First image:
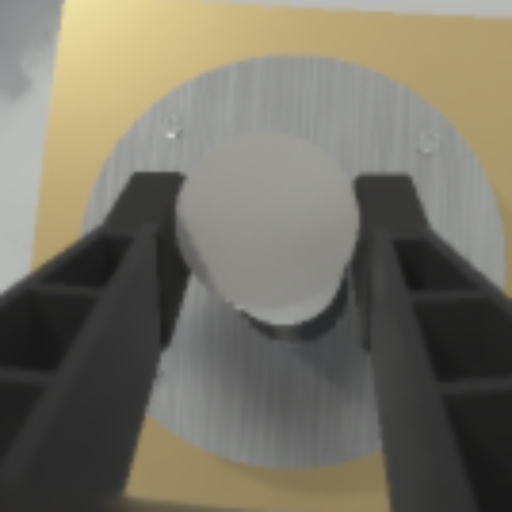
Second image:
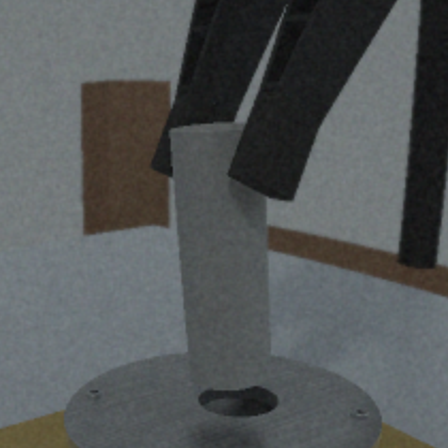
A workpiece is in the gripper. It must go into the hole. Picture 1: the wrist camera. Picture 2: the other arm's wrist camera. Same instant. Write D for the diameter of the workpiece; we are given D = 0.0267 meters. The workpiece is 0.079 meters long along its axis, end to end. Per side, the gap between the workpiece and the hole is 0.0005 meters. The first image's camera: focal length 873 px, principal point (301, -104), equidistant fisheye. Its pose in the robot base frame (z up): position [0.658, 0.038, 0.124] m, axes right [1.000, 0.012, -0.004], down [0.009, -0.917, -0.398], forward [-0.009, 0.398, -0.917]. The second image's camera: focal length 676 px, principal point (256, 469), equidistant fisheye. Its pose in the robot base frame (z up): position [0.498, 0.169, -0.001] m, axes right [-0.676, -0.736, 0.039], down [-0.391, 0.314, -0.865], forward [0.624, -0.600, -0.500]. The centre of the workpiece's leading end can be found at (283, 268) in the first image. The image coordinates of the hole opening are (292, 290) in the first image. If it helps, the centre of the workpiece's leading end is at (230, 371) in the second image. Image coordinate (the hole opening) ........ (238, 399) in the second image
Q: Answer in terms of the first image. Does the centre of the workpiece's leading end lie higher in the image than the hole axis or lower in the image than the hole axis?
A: Higher
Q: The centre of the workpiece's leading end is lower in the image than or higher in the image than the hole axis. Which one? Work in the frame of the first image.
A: Higher
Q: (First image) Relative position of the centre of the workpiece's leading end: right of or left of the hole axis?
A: Left
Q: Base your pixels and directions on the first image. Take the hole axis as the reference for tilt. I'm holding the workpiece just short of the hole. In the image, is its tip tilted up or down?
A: Down
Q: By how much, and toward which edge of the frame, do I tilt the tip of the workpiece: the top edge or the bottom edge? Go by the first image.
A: 6° toward the top edge
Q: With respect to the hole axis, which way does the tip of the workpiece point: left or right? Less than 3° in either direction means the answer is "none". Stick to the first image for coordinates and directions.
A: none
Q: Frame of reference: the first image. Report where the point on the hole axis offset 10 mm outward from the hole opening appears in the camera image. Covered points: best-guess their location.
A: (292, 292)
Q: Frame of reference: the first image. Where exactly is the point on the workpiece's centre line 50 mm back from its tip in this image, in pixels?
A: (274, 243)
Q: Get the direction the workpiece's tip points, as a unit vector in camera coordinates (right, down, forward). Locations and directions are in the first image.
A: [0.01, 0.50, 0.87]
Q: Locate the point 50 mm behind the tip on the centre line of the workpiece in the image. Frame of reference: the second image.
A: (221, 222)
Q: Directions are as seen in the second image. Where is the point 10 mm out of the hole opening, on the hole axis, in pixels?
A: (239, 372)
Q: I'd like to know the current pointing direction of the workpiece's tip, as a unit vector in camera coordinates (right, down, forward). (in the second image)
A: [0.04, 0.82, 0.57]
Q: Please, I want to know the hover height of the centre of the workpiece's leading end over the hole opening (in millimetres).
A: 12.3 mm
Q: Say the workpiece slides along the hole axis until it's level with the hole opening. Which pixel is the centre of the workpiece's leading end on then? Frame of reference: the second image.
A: (229, 405)
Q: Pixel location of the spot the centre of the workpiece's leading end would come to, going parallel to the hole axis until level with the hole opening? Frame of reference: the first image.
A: (284, 268)
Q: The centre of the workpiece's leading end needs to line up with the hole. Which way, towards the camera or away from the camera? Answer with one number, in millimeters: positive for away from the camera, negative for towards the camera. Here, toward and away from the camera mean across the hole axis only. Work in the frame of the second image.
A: 5.3
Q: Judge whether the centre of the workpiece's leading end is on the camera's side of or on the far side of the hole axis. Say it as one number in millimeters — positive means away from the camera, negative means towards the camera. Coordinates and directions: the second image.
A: -5.3
